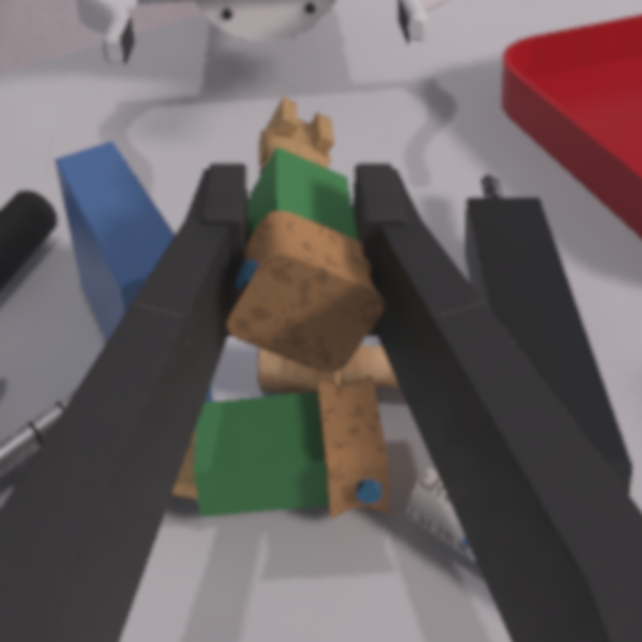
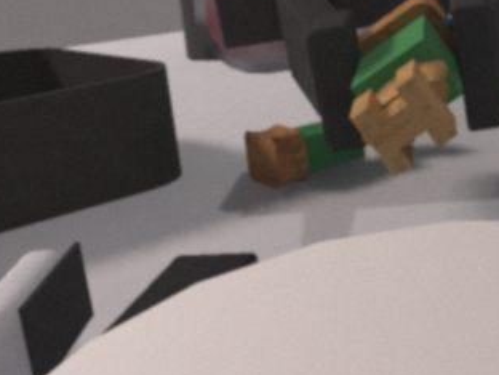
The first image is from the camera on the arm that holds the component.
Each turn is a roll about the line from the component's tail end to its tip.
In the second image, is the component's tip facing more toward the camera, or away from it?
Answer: toward
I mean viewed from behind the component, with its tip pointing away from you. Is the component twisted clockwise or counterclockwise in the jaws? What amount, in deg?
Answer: 26° clockwise
